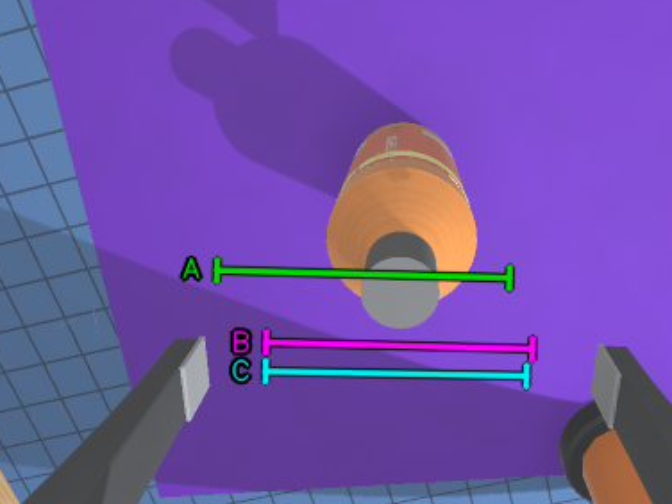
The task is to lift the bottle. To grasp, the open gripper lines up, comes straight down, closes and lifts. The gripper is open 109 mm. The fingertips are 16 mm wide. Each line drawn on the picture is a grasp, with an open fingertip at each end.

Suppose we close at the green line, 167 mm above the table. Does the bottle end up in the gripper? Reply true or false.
true
